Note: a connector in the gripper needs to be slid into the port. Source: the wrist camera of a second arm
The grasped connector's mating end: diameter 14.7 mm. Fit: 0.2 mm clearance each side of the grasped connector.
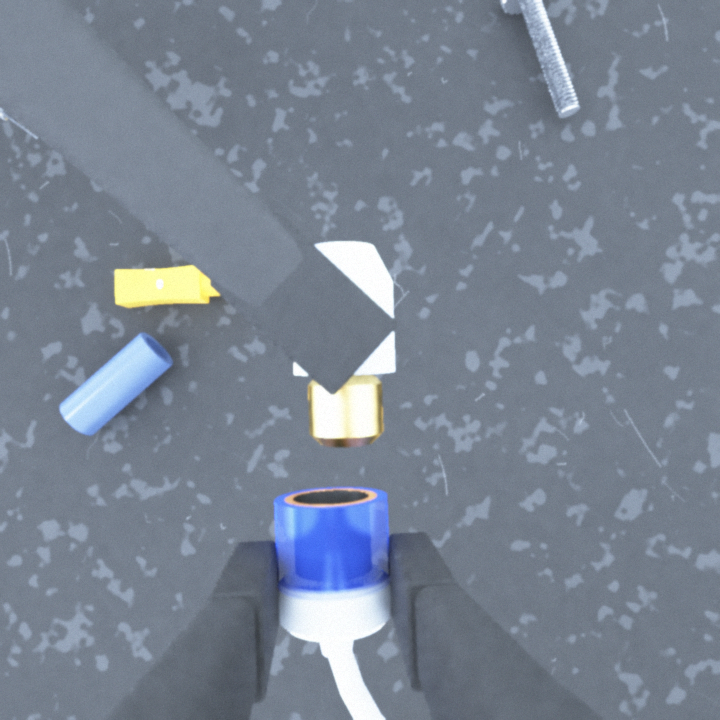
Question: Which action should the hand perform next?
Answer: Swing the connector's rear end 4 degrees further from the camera, pivoting on its tip. Move the connector 3.6 mm to the left. Then push it straight in.
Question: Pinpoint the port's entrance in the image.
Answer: [331, 497]
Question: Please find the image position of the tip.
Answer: [346, 443]
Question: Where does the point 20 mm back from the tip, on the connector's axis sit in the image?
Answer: [343, 342]
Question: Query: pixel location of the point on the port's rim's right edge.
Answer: [368, 495]
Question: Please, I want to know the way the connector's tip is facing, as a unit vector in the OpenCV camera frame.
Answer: [0.03, 1.00, 0.02]
